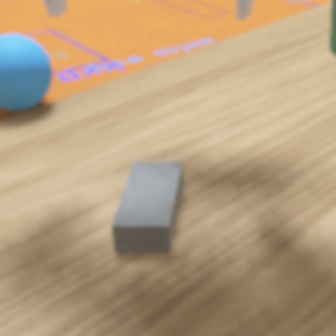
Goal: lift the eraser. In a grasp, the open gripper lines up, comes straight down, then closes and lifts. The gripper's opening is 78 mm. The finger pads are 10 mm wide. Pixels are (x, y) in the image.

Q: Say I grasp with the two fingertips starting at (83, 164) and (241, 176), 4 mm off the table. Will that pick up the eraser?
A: No
